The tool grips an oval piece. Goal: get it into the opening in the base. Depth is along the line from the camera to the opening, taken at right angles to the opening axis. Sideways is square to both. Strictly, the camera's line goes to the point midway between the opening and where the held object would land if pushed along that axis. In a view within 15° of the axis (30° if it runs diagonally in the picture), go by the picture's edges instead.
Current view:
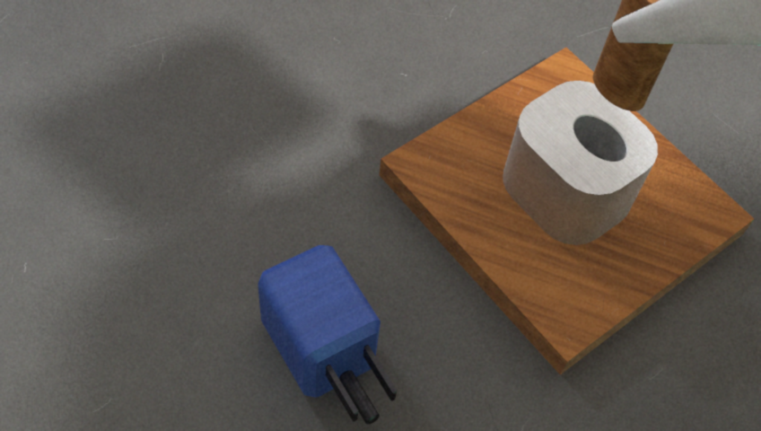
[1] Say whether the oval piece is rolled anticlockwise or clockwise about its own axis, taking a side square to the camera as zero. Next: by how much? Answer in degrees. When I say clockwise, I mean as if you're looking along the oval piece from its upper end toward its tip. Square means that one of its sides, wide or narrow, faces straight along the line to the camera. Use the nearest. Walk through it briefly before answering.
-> Across its tip, its midline runs from (597, 69) to (640, 109)
Square to the camera, that would run from (589, 77) to (648, 100)
So it's rolled about 27° clockwise
Answer: 27° clockwise
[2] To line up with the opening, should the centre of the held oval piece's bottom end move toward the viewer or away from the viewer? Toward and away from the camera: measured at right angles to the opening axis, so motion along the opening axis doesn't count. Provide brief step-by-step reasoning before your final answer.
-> Tip at (618, 88), opening at (600, 137)
Gap along the axis ≈ 25.7 mm
Pushed straight in, it lands at (597, 140)
Its miss has a component of 3.8 px toward the viewer
Scale that way ≈ 2.47 px/mm
Offset = 3.8 / 2.47 = 1.5 mm
Answer: away
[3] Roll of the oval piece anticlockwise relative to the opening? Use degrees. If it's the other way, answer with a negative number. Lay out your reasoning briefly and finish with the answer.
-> Across its tip, its midline runs from (597, 69) to (640, 109)
Matched to the opening, that would run from (597, 69) to (640, 109)
So it's rolled about 0°
Answer: 0
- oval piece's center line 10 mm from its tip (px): (628, 66)
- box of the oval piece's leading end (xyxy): [592, 67, 645, 111]
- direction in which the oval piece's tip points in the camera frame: [-0.07, 0.53, 0.85]
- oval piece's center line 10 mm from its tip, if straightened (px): (628, 66)
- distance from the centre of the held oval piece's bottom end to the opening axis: 1.6 mm
